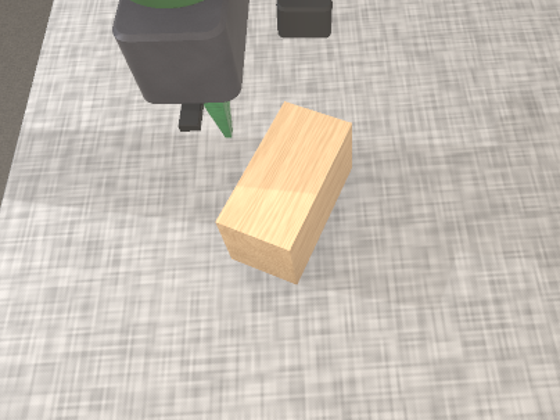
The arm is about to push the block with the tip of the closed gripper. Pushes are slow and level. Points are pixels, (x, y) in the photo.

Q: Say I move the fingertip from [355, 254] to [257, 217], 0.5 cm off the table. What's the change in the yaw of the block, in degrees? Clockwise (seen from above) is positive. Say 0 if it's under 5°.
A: 42
